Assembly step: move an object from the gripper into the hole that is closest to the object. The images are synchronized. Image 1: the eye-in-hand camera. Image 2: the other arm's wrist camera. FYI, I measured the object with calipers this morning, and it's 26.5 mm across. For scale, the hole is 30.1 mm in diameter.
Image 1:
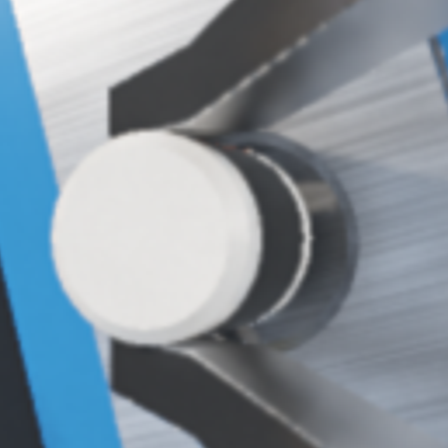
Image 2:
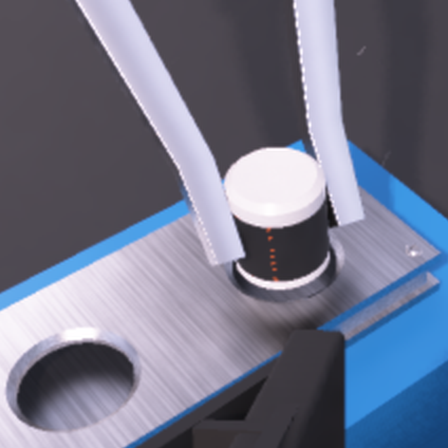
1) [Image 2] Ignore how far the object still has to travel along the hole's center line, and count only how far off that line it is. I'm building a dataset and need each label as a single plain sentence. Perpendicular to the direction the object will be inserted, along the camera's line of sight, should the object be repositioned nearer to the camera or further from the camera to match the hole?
It should be repositioned further from the camera.
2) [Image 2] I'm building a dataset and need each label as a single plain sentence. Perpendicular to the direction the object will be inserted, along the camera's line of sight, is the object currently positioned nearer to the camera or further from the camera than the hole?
It is positioned nearer to the camera.
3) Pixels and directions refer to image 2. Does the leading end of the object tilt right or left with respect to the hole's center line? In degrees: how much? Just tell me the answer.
0°
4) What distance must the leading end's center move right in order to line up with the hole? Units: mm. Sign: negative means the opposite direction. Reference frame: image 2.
0
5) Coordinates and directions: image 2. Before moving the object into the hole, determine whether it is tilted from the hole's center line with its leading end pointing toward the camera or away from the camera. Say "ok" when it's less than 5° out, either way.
ok
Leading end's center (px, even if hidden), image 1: [224, 237]
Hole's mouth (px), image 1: [243, 243]
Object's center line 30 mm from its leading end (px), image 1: [147, 237]
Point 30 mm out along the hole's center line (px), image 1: [170, 244]
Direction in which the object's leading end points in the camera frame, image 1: [0.43, 0.06, 0.90]
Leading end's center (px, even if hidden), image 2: [283, 259]
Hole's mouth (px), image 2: [284, 259]
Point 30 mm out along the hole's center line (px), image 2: [275, 181]
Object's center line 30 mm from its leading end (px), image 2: [274, 181]
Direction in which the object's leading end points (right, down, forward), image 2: [-0.03, 0.70, 0.71]
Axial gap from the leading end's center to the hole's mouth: 2 mm
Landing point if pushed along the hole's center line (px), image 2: [284, 264]
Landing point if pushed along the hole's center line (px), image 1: [229, 237]
